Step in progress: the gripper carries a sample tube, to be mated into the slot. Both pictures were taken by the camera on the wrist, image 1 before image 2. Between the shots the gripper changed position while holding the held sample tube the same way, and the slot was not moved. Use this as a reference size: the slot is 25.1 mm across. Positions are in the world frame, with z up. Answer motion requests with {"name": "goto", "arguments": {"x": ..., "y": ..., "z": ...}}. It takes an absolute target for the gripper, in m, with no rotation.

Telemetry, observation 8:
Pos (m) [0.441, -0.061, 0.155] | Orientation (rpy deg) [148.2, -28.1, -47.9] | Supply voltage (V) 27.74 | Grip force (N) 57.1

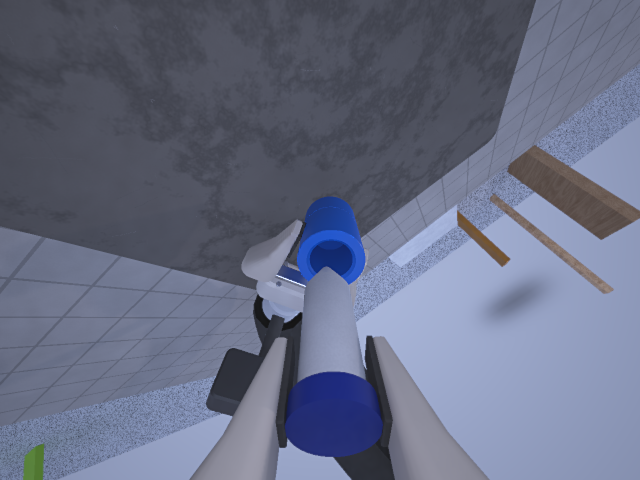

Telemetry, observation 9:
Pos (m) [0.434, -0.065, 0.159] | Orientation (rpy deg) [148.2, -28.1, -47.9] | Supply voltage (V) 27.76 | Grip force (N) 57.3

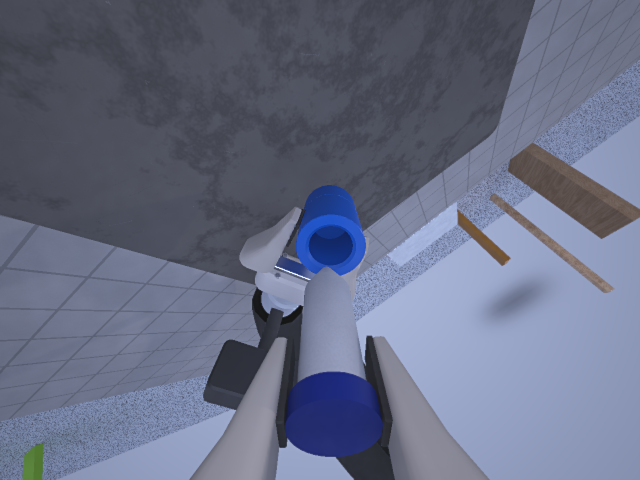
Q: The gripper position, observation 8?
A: [0.441, -0.061, 0.155]
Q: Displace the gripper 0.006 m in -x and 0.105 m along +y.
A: {"name": "goto", "arguments": {"x": 0.428, "y": 0.040, "z": 0.159}}
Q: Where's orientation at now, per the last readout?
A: [148.2, -28.1, -47.9]
